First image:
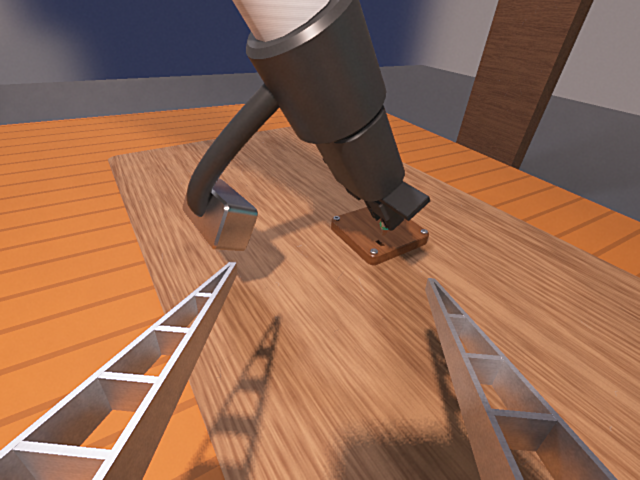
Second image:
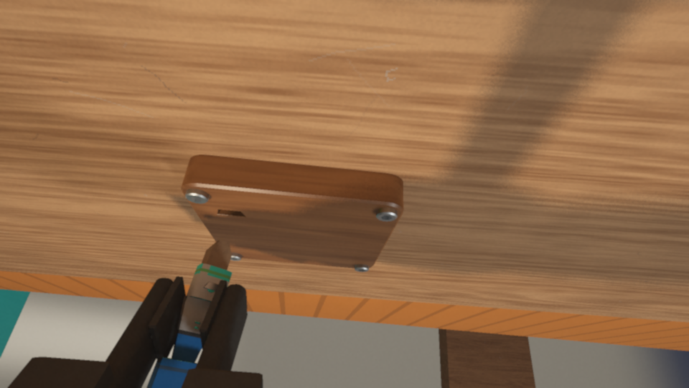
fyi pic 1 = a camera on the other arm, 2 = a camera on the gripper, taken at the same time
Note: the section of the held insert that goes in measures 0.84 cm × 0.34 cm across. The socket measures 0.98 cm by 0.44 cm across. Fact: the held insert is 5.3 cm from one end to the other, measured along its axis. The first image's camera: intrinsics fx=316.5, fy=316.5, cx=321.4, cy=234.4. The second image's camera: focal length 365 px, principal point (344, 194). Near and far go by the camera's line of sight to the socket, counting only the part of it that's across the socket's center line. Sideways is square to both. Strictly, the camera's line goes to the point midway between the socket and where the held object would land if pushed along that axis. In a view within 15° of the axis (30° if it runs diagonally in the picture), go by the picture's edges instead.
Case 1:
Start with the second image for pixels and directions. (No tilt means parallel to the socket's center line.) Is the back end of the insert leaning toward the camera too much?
No

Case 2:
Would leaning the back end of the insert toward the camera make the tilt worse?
No

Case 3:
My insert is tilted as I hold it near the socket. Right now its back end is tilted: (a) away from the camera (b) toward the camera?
a

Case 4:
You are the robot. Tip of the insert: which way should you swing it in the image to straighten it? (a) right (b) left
b
